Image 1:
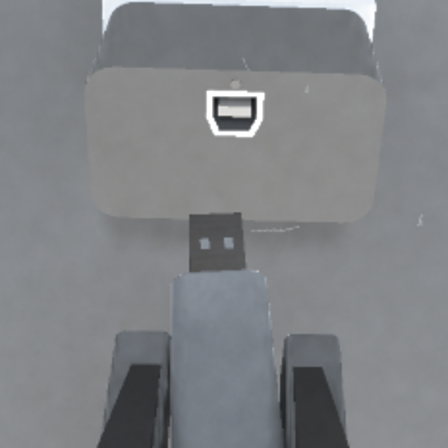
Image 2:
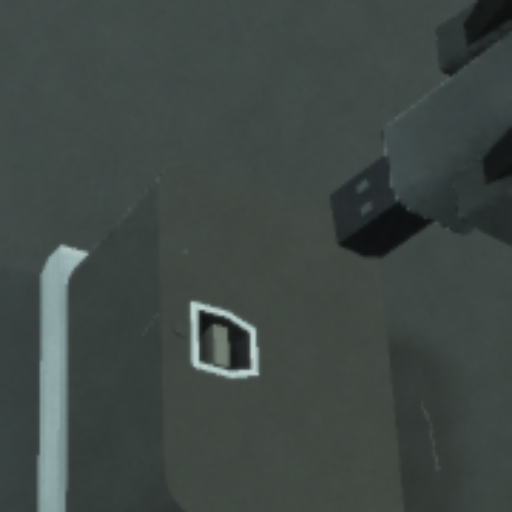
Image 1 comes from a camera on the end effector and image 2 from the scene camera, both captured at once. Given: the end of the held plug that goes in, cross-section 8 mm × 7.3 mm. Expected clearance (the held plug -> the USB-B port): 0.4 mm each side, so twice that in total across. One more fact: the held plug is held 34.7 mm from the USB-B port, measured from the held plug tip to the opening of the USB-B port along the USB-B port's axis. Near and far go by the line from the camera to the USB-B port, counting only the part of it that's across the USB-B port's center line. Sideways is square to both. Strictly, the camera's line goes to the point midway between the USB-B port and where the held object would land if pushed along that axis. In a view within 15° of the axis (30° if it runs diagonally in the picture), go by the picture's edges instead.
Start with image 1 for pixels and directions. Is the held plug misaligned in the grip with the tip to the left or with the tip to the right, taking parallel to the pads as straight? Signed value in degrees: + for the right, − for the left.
-5
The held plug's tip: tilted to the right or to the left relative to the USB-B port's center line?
Left
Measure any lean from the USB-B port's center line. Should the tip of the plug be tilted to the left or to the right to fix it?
The tip should be tilted to the right.
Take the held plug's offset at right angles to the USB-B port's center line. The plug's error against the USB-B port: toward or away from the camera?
Toward
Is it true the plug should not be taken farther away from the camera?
No
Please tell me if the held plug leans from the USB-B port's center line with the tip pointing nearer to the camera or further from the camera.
Nearer
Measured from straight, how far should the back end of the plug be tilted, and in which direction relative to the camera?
11°, toward the camera
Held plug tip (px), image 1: (214, 227)
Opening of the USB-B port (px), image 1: (234, 113)
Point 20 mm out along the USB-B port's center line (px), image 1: (232, 176)
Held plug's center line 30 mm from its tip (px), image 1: (224, 420)
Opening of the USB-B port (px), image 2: (224, 342)
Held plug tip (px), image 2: (354, 231)
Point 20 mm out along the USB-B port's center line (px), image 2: (300, 273)
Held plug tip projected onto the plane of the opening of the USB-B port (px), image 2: (216, 355)
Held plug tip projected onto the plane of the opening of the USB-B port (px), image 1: (222, 107)
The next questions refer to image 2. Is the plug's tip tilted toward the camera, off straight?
Yes.
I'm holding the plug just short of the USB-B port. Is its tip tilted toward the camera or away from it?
Toward the camera.
